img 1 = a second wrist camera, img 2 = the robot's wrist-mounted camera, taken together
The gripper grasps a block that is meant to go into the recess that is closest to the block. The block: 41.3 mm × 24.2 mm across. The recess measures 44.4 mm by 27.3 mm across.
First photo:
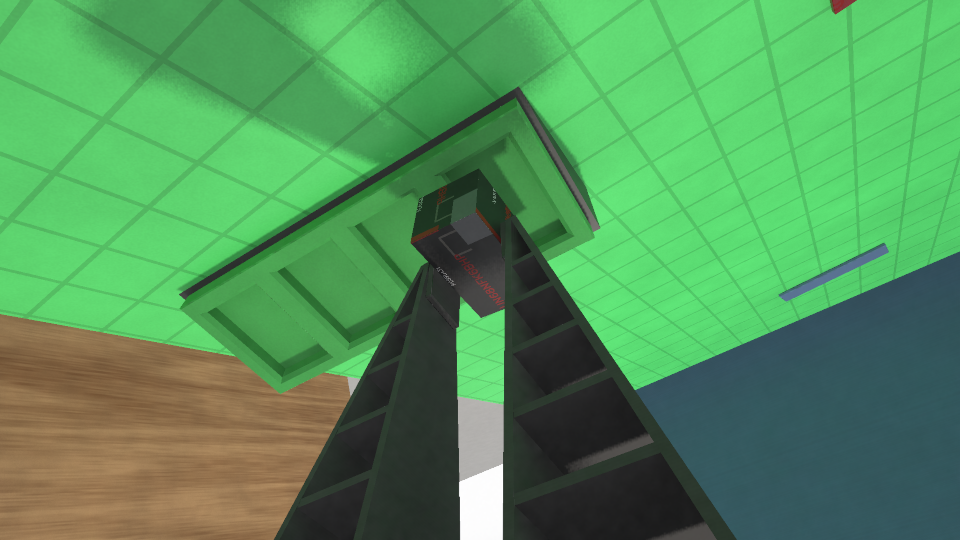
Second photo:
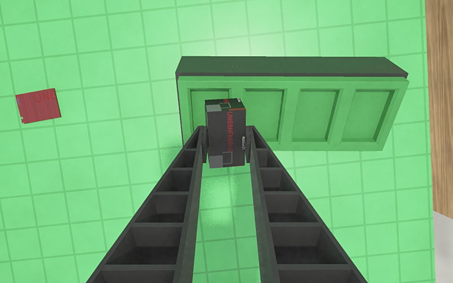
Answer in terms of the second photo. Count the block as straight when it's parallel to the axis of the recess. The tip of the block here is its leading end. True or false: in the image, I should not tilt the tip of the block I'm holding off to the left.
True
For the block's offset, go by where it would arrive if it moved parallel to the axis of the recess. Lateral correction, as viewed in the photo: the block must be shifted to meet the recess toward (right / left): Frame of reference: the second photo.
Left
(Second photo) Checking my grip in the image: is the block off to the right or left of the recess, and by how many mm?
Right, 9 mm
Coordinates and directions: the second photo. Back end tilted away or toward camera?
toward
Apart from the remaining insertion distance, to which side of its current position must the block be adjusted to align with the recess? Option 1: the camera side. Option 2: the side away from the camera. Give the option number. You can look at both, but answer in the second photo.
1
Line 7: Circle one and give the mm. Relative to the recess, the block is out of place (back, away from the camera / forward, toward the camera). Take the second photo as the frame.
Back, away from the camera, 2 mm
